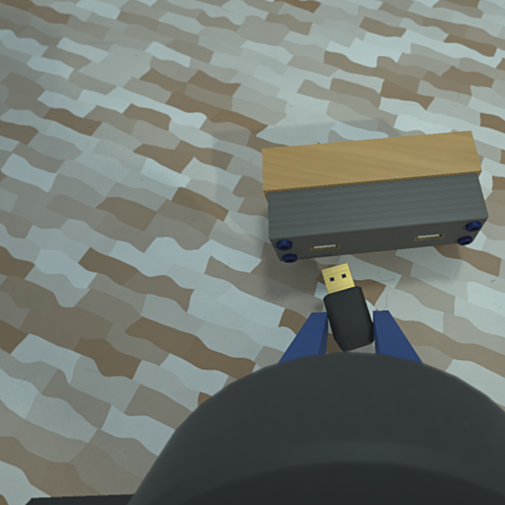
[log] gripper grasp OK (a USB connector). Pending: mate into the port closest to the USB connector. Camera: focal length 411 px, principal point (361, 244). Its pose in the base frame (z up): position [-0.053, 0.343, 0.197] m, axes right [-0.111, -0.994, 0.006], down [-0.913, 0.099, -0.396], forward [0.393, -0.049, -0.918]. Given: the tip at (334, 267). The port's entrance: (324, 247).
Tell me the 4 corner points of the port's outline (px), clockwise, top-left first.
(310, 246), (338, 243), (338, 248), (311, 251)

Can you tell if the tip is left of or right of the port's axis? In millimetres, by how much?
Right, 3.6 mm

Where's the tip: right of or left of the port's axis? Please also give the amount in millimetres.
Right, 3.6 mm

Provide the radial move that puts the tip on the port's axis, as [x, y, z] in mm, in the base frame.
[0.0, 3.6, 1.5]

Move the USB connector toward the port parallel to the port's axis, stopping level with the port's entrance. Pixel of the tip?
(332, 248)

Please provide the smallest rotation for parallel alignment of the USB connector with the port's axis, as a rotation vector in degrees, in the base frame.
[0, -2, -11]

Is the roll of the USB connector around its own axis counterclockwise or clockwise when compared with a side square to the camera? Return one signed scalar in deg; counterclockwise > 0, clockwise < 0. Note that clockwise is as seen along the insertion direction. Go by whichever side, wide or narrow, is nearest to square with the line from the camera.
-3

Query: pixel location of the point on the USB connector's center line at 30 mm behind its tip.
(353, 332)

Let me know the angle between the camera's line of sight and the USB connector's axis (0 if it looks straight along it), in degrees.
68 degrees

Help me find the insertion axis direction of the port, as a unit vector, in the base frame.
[1.00, 0.00, 0.00]

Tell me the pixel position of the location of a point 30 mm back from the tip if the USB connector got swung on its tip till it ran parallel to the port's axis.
(340, 335)

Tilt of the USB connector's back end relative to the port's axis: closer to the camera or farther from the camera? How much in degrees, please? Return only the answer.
Closer, 3 degrees

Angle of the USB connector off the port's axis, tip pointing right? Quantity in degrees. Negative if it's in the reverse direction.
-10

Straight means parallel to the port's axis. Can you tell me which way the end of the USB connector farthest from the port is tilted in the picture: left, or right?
Right
